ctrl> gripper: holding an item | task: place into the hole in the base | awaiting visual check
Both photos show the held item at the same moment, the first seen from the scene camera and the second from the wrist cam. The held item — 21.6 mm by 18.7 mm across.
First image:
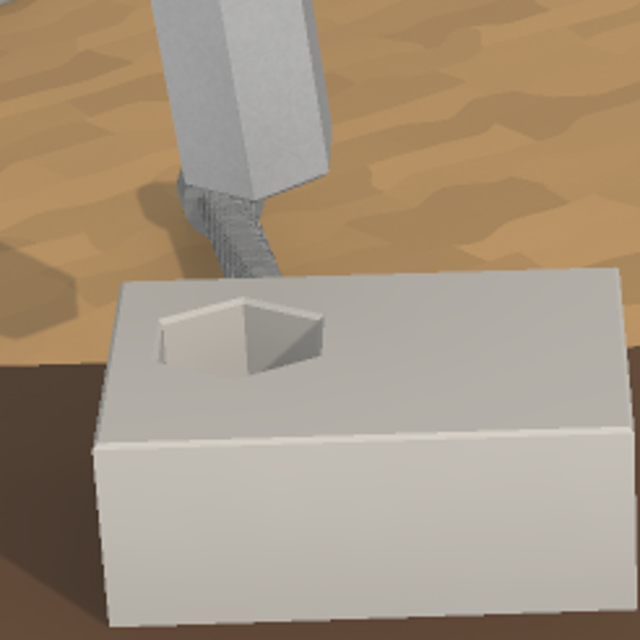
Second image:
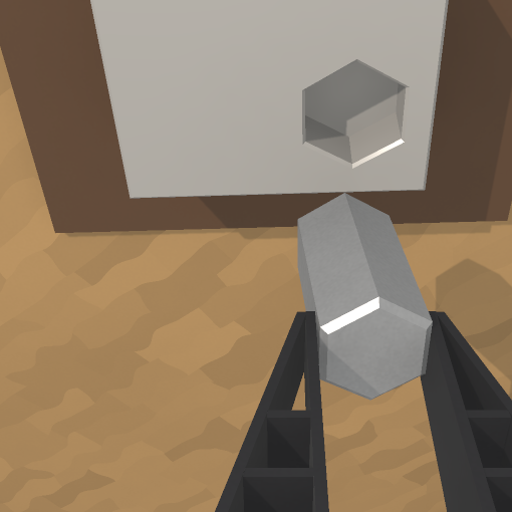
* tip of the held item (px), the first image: x=260, y=162
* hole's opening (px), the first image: x=238, y=337
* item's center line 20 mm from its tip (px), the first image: x=237, y=29
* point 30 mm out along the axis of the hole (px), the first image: x=222, y=118
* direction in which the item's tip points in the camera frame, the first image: [0.07, 0.75, 0.65]
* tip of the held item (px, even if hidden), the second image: x=341, y=238
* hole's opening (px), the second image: x=354, y=116
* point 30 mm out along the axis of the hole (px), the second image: x=366, y=204
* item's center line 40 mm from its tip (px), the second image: x=374, y=350
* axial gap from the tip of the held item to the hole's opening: 16 mm
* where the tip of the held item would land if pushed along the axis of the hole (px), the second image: x=337, y=192
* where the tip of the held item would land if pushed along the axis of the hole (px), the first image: x=268, y=277
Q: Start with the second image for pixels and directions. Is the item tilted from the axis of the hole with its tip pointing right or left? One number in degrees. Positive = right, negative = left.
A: -6
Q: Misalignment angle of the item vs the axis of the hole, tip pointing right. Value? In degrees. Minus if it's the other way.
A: -6
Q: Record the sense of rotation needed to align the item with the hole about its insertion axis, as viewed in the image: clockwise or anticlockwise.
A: anticlockwise
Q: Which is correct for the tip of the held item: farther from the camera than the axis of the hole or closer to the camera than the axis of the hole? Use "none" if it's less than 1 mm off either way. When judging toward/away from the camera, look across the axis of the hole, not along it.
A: farther
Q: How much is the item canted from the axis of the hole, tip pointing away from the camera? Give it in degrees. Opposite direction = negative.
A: 9
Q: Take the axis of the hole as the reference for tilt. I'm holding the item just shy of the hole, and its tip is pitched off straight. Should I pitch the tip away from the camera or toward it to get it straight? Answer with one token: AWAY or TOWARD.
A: TOWARD
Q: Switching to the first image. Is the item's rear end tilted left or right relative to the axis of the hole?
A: left
